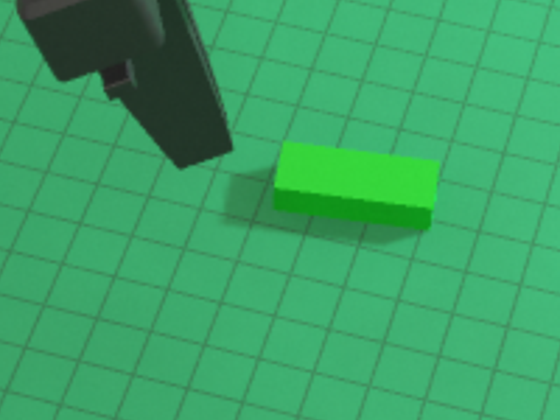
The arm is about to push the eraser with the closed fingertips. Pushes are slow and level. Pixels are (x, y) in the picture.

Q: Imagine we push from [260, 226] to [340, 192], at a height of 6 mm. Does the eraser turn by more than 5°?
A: Yes.
